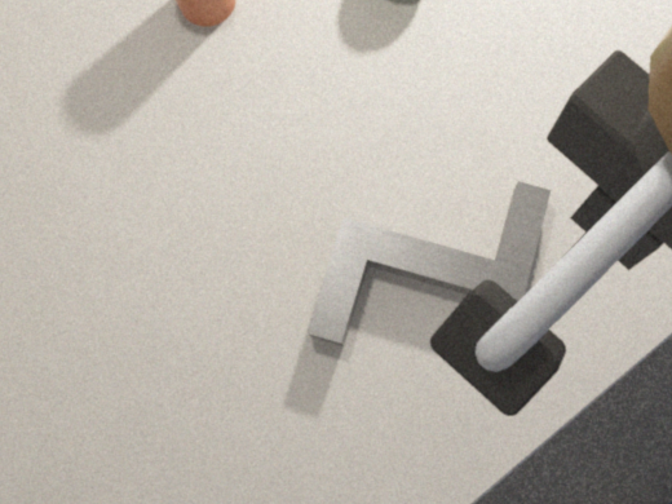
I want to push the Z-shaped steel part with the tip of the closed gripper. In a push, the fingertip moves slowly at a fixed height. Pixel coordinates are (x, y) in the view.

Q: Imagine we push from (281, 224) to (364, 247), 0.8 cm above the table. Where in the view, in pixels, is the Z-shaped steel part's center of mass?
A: (431, 263)

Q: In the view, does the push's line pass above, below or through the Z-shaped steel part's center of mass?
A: Through it

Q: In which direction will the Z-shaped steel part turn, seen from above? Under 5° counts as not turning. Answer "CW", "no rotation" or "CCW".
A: no rotation
